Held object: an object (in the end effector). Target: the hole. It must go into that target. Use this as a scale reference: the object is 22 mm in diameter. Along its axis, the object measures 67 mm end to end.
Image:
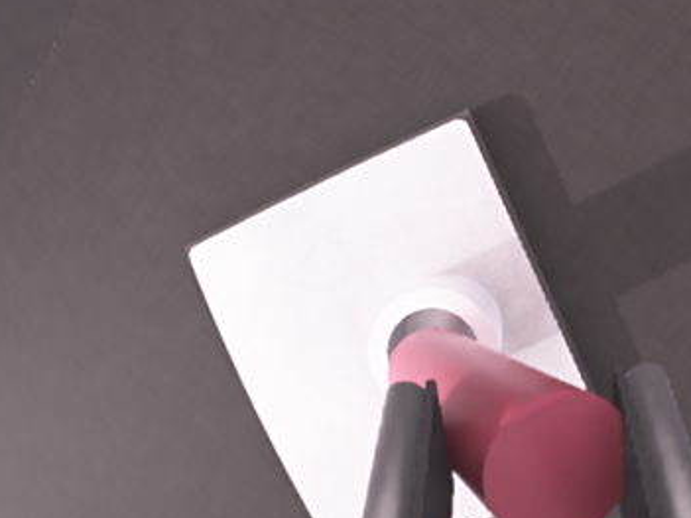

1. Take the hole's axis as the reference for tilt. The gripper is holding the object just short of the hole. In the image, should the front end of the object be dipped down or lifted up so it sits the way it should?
up

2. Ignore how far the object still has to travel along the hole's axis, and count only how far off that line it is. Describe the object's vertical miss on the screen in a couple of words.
Too far down

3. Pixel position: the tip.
[433, 374]

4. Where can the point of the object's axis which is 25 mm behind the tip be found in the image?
[466, 399]

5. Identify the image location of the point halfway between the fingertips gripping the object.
[528, 428]

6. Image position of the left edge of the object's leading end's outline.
[386, 376]

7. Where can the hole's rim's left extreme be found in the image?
[386, 353]

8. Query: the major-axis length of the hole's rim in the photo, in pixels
95

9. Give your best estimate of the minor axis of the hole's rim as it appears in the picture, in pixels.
91

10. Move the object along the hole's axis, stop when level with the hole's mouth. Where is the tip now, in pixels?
[439, 363]
